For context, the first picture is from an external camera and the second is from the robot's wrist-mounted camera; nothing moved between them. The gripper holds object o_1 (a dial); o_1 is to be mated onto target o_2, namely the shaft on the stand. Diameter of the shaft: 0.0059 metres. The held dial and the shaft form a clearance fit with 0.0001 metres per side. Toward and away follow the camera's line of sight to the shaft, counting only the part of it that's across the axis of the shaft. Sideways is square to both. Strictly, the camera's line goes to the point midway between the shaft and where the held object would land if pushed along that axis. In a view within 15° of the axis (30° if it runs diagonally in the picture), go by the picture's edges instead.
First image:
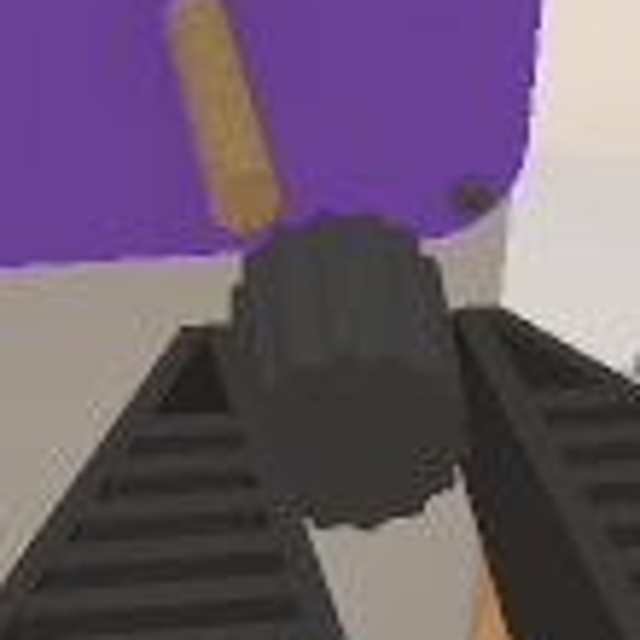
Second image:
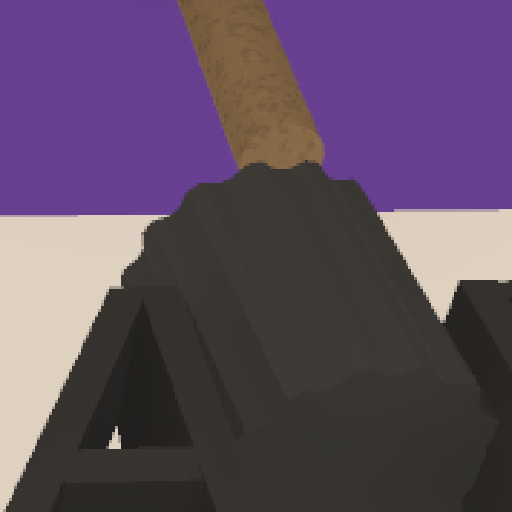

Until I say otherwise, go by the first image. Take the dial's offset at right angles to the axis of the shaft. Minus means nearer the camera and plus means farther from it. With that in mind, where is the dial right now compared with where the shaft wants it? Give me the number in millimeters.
+2 mm
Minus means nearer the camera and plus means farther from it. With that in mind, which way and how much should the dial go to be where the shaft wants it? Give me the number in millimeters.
-2 mm
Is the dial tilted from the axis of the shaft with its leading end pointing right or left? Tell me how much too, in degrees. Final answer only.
5° right
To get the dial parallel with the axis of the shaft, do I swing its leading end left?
Yes
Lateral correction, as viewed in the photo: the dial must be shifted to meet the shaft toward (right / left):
Left
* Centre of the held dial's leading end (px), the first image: [336, 298]
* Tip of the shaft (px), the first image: [244, 201]
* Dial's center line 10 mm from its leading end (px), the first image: [347, 372]
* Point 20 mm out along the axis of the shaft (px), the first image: [283, 340]
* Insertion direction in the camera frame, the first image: [-0.13, -0.58, 0.80]
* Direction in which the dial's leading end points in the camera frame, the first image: [-0.04, -0.59, 0.81]
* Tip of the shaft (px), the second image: [281, 160]
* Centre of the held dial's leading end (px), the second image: [249, 271]
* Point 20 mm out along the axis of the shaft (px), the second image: [355, 349]
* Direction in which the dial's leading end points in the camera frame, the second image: [-0.18, -0.73, 0.66]
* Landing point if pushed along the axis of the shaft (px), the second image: [207, 149]
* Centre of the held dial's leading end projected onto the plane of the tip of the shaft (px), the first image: [308, 207]
